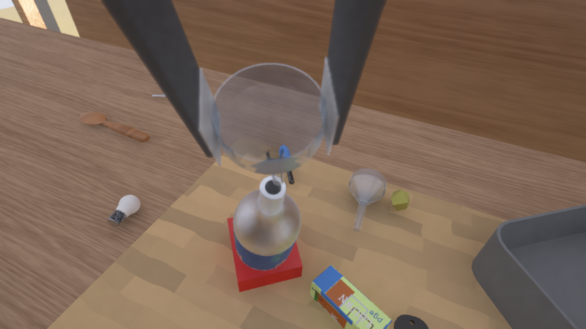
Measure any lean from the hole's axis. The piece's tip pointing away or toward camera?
away

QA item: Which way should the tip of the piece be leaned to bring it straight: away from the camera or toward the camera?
The tip should be leaned 8° toward the camera.

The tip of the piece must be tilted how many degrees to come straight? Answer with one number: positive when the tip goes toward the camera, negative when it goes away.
+8°

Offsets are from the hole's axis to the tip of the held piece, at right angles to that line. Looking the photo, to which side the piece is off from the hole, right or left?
Right

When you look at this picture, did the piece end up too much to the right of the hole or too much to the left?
right

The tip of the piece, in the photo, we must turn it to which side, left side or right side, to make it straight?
left

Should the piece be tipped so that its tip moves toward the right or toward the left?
Its tip should move toward the left.
